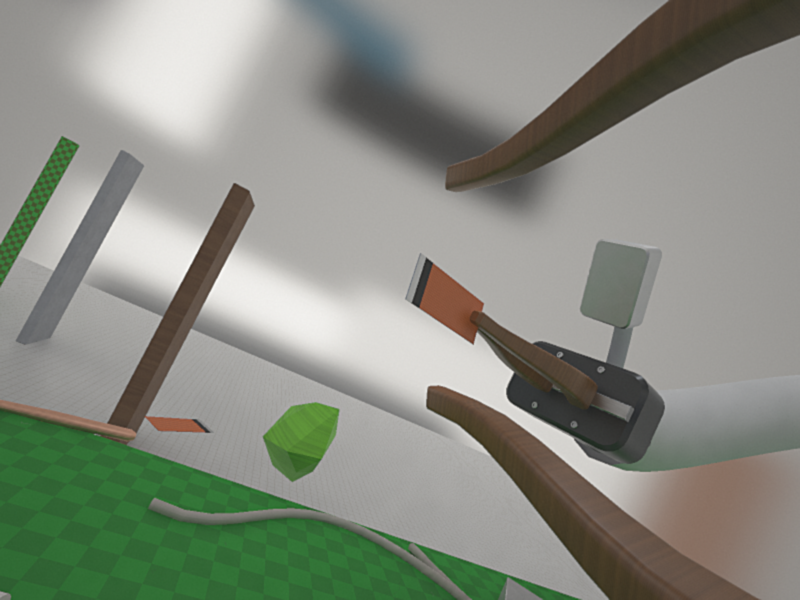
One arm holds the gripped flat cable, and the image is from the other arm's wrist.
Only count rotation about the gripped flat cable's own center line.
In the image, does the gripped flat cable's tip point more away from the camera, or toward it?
toward
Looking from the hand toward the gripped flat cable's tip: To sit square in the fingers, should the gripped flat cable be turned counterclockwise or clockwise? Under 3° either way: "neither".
counterclockwise
